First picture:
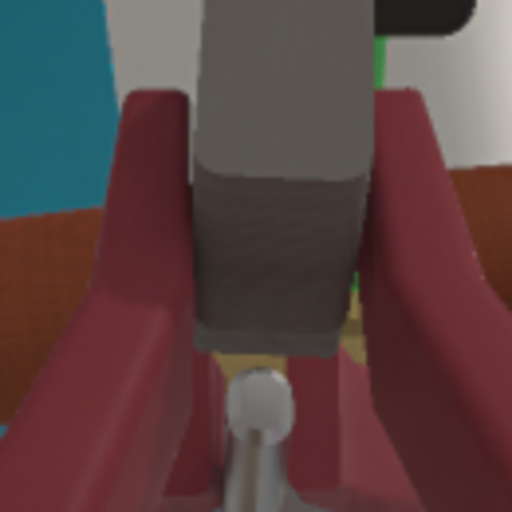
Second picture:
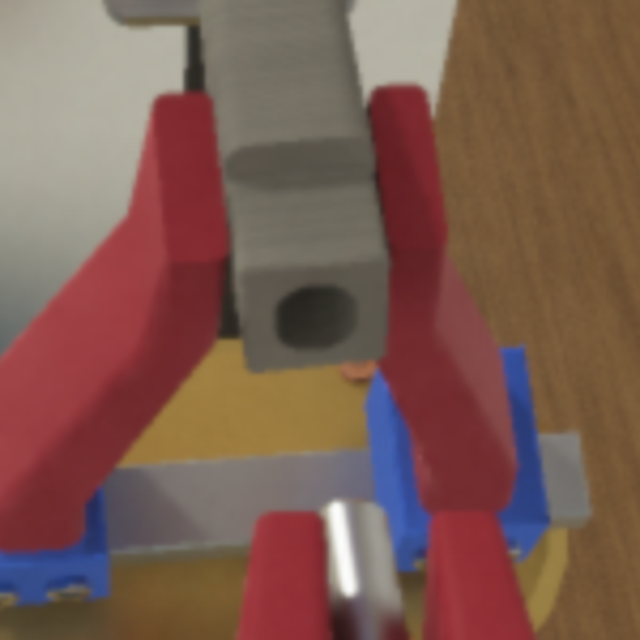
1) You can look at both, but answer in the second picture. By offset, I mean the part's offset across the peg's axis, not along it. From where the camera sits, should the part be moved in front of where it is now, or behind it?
behind
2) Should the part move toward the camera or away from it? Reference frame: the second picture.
away
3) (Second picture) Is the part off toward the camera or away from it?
toward
